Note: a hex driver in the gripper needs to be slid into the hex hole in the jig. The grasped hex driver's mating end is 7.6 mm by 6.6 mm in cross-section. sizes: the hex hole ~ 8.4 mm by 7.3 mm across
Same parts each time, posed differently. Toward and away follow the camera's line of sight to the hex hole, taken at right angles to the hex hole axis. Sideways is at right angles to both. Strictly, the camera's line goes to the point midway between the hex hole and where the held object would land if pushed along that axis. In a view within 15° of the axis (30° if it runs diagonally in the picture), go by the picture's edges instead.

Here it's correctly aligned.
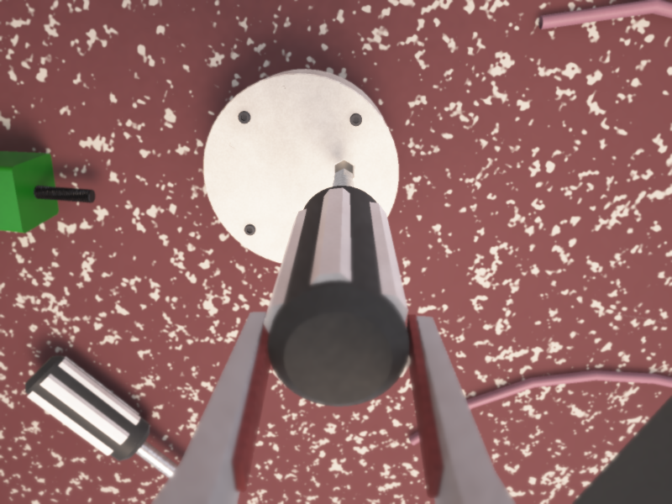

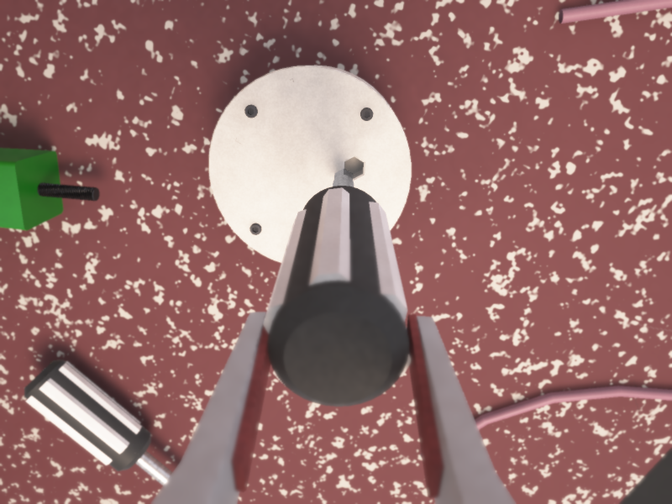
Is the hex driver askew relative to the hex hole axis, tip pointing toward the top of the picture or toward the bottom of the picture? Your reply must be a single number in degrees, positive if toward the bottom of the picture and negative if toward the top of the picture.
-2

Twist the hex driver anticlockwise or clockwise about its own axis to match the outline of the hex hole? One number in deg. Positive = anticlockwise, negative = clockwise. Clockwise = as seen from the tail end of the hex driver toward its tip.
-1

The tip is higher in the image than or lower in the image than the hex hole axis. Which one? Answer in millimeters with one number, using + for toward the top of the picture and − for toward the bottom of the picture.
-3.0

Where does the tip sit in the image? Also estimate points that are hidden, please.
x=343, y=178

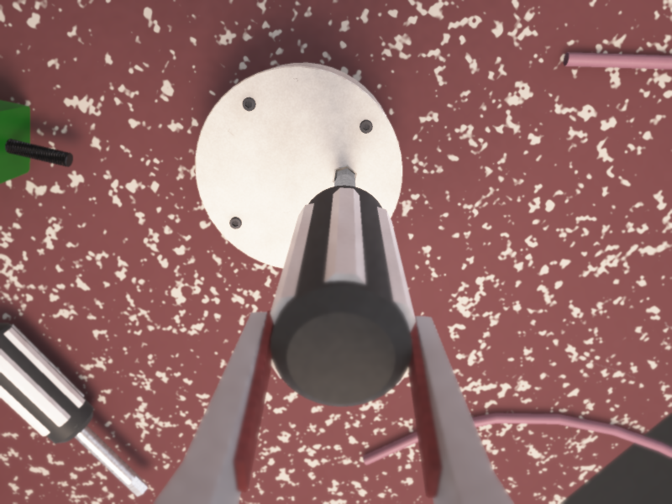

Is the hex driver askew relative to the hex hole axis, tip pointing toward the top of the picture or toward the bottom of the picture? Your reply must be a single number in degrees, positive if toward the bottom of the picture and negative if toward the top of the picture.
0

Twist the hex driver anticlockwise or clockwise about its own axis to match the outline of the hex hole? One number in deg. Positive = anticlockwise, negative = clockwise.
0

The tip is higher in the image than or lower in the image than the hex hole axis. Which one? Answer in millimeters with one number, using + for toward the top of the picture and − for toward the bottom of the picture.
0.0

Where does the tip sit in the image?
x=345, y=177

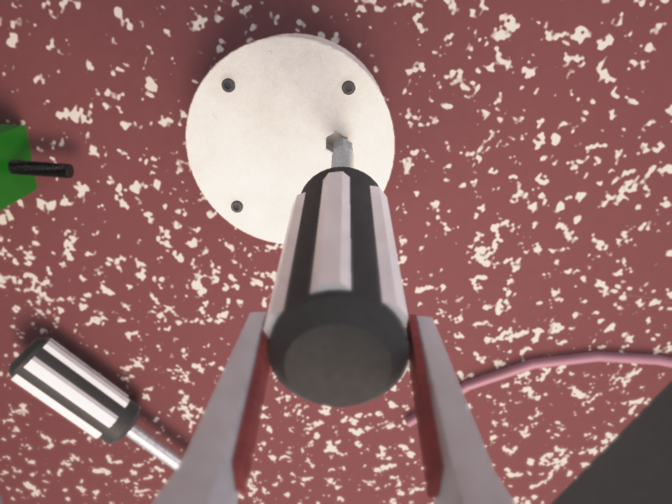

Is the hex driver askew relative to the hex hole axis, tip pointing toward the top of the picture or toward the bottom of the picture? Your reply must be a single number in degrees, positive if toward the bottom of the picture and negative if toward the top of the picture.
-4

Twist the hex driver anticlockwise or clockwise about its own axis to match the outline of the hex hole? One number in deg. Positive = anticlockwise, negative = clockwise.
0

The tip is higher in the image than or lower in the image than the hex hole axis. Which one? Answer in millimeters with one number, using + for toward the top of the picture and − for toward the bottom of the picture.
-0.6

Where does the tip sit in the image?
x=343, y=147

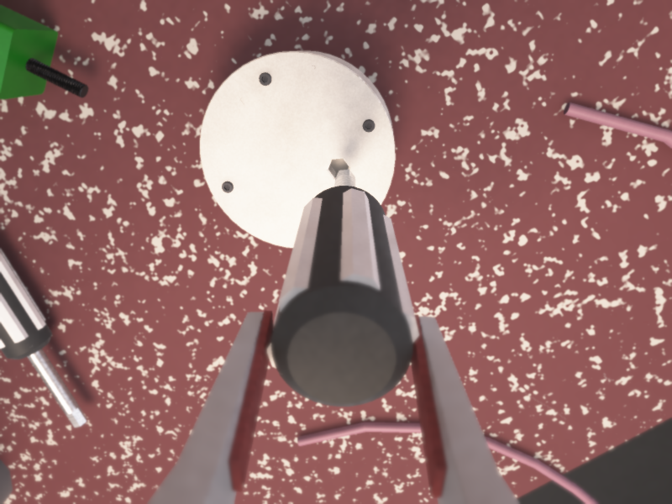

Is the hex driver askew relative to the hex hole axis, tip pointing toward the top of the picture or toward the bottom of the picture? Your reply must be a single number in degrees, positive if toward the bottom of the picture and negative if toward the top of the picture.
0

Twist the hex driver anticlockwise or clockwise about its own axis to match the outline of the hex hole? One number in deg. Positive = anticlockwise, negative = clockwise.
0

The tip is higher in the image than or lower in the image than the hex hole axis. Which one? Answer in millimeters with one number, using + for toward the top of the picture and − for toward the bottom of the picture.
-1.0

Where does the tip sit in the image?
x=345, y=178

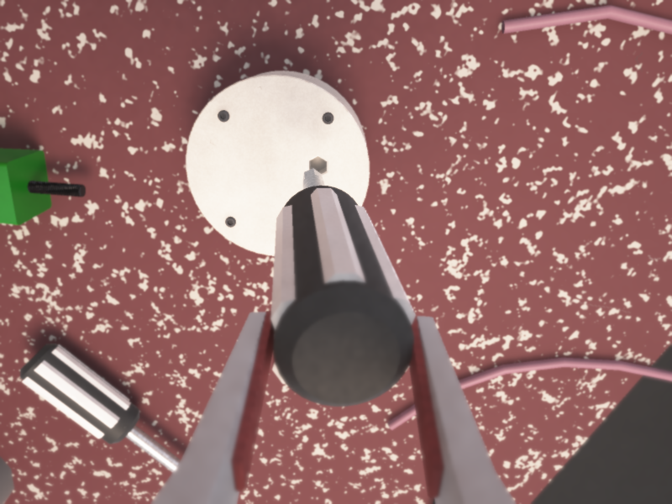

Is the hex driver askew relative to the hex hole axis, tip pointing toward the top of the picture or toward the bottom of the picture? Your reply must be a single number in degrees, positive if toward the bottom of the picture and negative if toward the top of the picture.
0

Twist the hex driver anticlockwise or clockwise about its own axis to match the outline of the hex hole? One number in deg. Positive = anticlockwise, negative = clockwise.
8

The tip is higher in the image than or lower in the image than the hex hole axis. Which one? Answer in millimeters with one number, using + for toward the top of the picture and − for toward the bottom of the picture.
1.5

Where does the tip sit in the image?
x=312, y=177

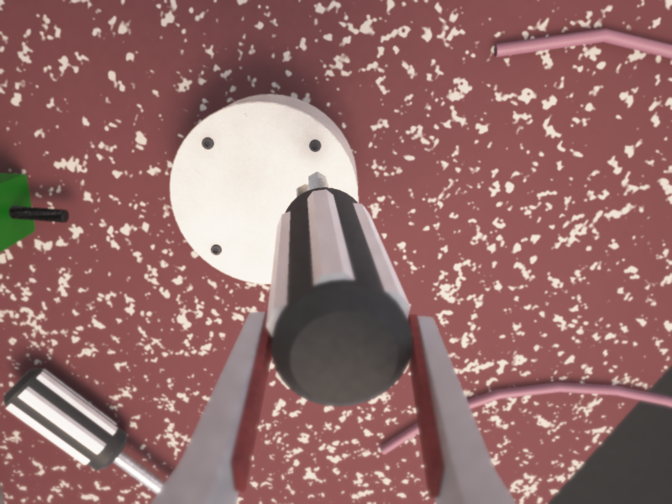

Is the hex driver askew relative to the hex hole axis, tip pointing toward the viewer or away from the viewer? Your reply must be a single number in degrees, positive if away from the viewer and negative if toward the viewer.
2

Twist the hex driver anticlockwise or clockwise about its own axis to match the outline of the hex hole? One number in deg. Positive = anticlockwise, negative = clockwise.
0

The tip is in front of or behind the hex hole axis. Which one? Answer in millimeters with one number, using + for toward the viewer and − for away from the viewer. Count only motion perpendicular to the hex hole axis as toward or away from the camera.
10.5

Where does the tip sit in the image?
x=317, y=181

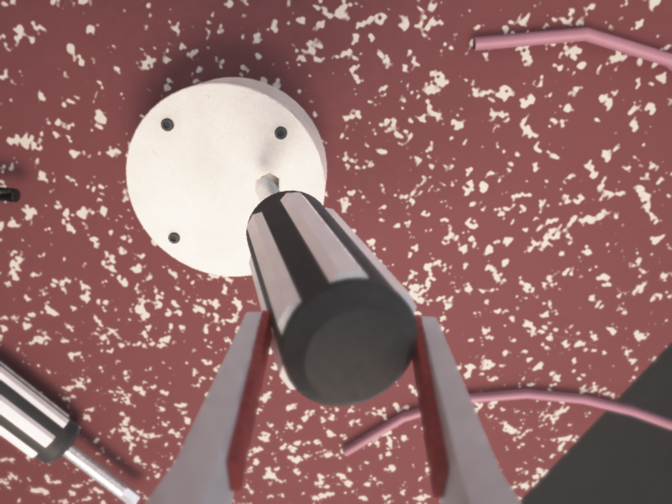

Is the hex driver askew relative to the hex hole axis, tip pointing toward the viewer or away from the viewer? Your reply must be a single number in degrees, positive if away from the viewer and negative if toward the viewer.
9

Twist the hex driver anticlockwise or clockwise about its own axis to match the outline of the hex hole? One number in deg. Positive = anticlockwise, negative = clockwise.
4

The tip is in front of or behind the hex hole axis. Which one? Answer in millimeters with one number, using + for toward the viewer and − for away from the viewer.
1.6

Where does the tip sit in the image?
x=264, y=185
